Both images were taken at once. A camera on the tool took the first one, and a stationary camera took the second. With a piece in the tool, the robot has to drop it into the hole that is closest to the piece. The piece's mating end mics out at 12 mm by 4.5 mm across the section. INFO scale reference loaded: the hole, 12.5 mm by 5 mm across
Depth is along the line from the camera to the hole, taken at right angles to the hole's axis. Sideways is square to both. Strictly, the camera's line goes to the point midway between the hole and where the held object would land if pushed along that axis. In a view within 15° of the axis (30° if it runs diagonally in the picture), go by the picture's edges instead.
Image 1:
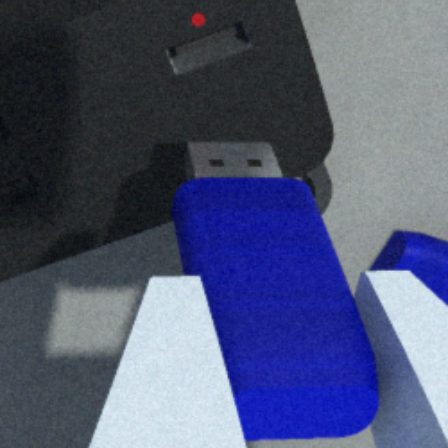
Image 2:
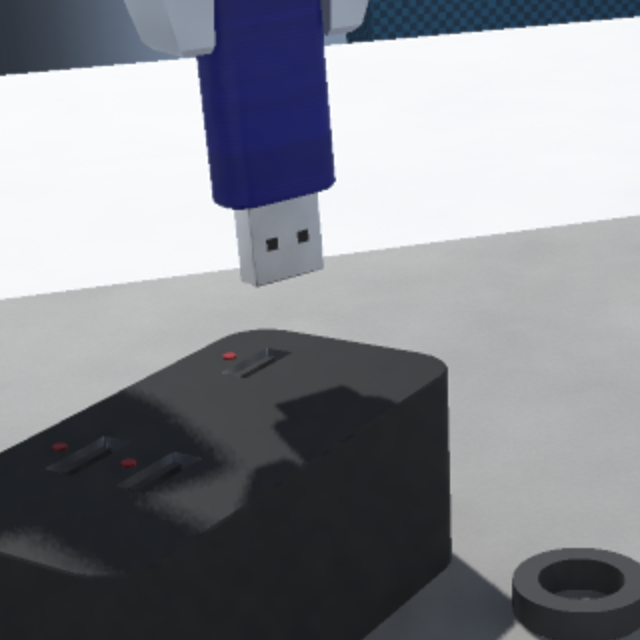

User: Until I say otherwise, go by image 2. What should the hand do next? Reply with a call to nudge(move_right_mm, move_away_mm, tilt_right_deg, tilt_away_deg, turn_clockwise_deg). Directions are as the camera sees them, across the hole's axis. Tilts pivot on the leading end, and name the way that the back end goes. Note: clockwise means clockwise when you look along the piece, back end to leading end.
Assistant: nudge(-4.9, 7.4, 2, -1, -23)
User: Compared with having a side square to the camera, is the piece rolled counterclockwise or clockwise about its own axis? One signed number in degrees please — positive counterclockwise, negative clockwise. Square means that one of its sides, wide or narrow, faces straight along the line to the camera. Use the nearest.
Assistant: 31
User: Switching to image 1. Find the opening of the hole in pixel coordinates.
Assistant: [209, 48]
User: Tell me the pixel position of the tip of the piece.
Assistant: [227, 155]
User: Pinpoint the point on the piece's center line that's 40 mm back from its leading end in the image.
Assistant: [285, 352]
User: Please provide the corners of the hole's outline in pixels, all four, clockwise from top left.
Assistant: [165, 49], [242, 20], [252, 47], [176, 75]
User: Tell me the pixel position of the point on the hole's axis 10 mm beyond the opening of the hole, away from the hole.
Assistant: [221, 79]
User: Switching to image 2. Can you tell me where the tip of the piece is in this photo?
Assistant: [283, 275]
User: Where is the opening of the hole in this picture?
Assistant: [256, 362]
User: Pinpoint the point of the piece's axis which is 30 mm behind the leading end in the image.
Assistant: [262, 67]
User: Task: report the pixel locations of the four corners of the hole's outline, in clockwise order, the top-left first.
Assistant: [220, 373], [266, 347], [292, 352], [246, 378]
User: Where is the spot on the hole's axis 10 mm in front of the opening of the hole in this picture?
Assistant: [252, 301]
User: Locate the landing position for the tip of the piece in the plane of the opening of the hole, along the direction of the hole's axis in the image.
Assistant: [290, 377]
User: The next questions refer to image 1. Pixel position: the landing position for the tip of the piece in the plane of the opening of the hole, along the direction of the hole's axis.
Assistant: [207, 99]
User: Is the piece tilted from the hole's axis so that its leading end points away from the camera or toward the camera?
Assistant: Away
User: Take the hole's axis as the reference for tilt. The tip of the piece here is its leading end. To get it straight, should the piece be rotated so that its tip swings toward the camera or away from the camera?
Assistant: Toward the camera
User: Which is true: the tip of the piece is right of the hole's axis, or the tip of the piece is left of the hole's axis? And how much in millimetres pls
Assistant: Left, 3.0 mm
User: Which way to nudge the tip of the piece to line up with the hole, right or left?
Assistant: Right
